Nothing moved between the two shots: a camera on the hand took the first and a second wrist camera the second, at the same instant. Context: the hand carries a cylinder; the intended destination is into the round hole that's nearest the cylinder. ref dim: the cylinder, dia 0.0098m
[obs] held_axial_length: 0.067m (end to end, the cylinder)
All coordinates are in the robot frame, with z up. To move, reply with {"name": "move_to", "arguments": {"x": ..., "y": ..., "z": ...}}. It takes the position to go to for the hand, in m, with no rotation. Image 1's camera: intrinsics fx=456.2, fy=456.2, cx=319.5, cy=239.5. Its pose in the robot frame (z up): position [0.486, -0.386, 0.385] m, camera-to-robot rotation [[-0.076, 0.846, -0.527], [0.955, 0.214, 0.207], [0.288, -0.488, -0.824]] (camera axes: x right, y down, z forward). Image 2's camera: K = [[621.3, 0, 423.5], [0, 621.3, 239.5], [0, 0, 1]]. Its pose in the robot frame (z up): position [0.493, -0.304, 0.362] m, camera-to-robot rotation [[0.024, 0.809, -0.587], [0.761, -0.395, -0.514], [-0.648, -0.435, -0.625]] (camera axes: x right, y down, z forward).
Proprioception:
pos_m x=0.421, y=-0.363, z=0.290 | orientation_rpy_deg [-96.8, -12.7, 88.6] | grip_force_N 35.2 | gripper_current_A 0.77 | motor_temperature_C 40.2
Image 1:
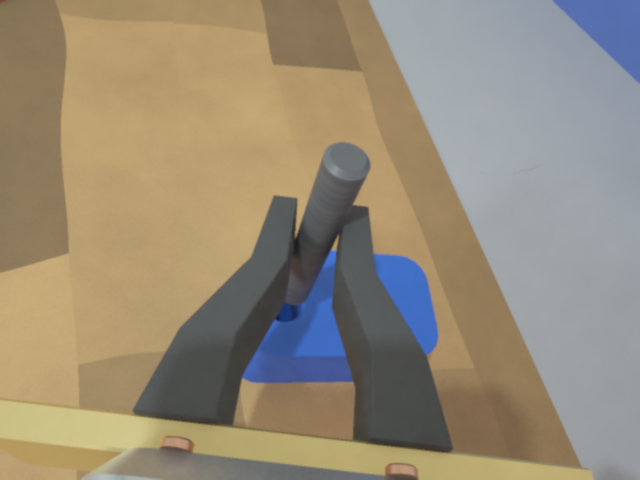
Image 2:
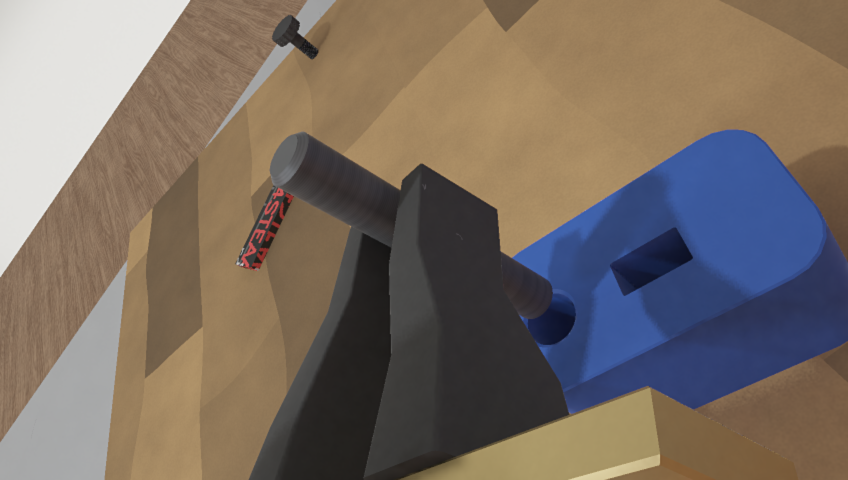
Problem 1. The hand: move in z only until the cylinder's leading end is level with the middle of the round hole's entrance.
{"name": "move_to", "arguments": {"x": 0.421, "y": -0.363, "z": 0.283}}
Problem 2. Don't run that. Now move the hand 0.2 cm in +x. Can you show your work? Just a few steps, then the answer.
Now at x=0.421, y=-0.363, z=0.290
Move by x=0.002, y=0.000, z=0.000
x: 0.421 + 0.002 = 0.423
y: -0.363 + 0.000 = -0.363
z: 0.290 + 0.000 = 0.290
Answer: {"name": "move_to", "arguments": {"x": 0.423, "y": -0.363, "z": 0.290}}
